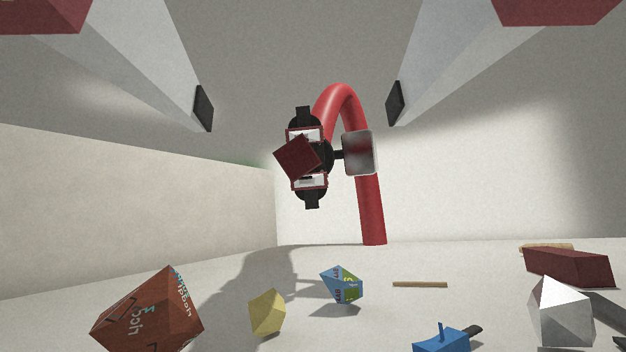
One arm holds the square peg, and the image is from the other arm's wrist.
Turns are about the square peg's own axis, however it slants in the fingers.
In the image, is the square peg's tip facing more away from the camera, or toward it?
toward
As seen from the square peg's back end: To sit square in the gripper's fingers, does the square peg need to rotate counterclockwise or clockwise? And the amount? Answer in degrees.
counterclockwise, 28°
